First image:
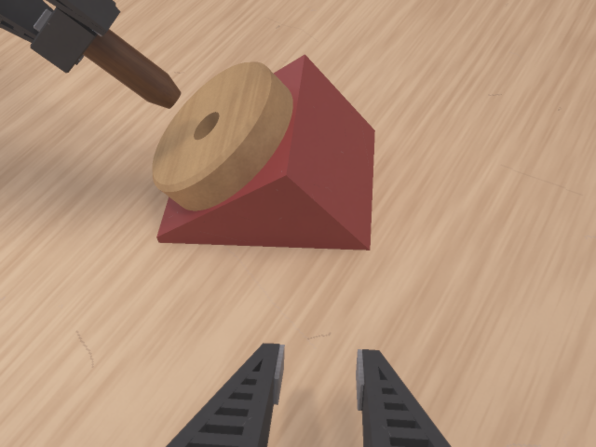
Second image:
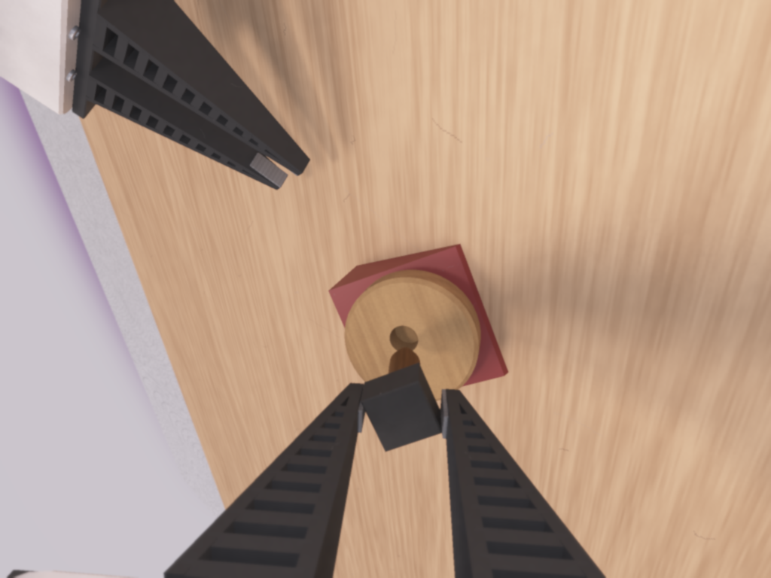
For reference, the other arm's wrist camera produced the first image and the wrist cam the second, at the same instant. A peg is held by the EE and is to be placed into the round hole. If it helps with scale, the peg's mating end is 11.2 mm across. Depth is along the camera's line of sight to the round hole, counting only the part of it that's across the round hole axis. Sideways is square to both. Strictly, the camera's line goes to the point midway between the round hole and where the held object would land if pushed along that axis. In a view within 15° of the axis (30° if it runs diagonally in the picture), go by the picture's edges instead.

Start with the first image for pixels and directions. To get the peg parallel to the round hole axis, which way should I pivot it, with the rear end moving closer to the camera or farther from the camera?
Closer
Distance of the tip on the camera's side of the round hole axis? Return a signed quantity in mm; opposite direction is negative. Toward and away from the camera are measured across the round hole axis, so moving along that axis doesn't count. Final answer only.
-3.4
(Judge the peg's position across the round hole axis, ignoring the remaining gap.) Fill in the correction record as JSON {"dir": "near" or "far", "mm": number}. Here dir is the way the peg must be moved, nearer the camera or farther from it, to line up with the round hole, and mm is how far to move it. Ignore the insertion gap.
{"dir": "near", "mm": 3.4}
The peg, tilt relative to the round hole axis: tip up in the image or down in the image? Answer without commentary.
Up
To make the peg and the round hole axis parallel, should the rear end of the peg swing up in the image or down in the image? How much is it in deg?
5° up
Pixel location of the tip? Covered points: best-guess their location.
(174, 100)
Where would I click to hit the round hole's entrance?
(206, 125)
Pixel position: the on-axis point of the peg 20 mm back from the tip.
(122, 61)
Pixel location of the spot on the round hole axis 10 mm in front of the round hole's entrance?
(184, 106)
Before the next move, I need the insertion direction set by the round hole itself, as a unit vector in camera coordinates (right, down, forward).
[0.62, 0.53, 0.57]
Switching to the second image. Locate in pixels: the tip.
(405, 355)
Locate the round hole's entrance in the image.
(403, 339)
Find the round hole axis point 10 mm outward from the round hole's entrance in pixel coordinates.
(398, 349)
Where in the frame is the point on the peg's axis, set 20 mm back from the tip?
(403, 380)
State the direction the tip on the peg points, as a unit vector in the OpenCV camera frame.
[0.06, -0.30, 0.95]
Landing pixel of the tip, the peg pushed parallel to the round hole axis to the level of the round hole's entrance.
(411, 342)
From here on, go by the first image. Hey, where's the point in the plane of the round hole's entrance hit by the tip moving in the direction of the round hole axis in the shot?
(202, 124)
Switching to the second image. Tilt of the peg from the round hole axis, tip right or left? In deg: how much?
9° left
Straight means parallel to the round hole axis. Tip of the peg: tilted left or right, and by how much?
Left by 9°
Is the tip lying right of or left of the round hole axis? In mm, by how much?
3.5 mm right
